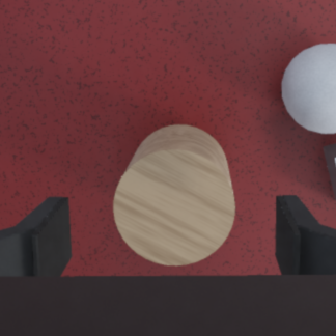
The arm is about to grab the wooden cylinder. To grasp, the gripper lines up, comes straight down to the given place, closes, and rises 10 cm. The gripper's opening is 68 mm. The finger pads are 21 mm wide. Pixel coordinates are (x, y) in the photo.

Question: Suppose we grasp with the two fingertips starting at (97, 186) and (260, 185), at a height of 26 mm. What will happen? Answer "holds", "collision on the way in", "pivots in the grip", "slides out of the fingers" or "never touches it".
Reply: holds
